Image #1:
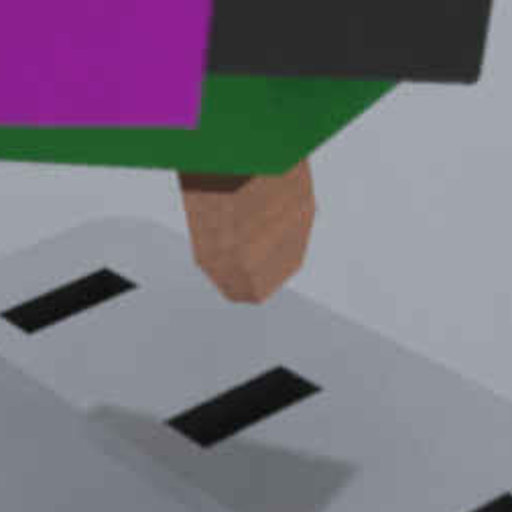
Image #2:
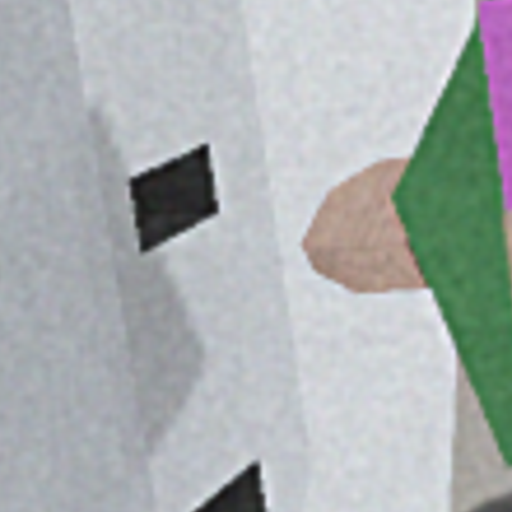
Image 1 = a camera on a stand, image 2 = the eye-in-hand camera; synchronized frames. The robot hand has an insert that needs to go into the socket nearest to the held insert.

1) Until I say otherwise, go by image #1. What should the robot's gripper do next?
Tilt the insert's rear end 2° right and 3° towards the camera, pivoting on its leading end. Turn it 23° clockwise, as seen from its rear end. Move the insert 4 mm left and 3 mm away from the camera. Then slide it straight in.
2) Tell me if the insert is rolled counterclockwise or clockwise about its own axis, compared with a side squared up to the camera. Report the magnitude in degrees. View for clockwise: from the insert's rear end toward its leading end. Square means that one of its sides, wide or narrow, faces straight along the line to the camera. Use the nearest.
34° clockwise
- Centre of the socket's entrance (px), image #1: (243, 405)
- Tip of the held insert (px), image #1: (265, 284)
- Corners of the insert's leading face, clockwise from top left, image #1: (228, 301), (271, 265), (302, 267), (259, 304)
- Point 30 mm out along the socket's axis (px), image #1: (207, 161)
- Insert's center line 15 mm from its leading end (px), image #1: (242, 152)
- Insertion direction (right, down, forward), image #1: [0.12, 0.81, 0.57]
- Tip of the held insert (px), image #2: (321, 230)
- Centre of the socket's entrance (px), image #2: (175, 196)
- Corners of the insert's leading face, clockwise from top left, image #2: (328, 189), (341, 217), (313, 271), (300, 243)
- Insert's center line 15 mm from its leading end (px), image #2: (447, 218)
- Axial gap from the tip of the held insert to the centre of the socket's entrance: 16 mm
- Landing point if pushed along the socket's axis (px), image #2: (192, 232)
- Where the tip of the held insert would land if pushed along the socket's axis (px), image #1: (282, 413)
